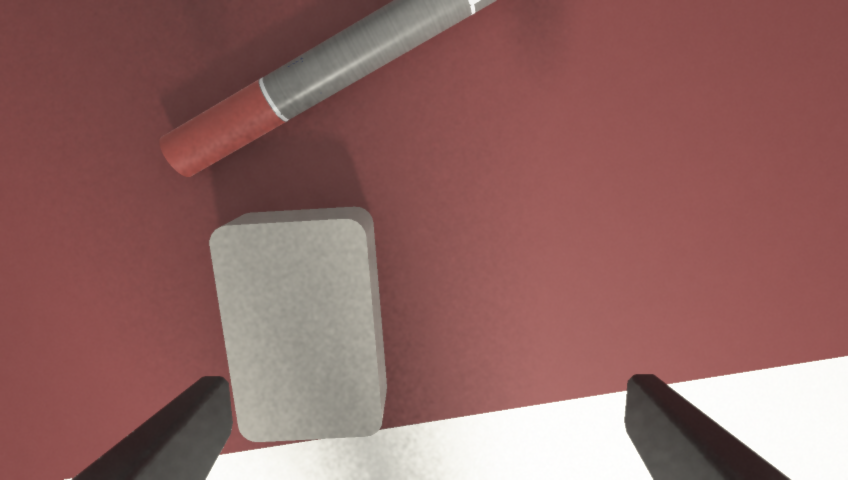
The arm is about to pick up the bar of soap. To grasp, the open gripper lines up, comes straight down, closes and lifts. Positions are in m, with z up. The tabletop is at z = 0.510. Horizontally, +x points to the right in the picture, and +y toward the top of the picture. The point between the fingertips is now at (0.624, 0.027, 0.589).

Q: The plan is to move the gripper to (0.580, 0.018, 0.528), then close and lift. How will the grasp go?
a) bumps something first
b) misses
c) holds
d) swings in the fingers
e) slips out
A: c

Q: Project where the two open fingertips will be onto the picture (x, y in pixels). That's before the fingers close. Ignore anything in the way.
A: (172, 335) and (437, 333)

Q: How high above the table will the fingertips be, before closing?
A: 0.018 m

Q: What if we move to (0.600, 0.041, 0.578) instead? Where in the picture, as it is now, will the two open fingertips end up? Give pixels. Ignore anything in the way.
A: (148, 331) and (521, 329)

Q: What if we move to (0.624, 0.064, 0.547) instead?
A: (270, 221) and (584, 219)

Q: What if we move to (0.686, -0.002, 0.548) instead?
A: (468, 415) and (758, 413)
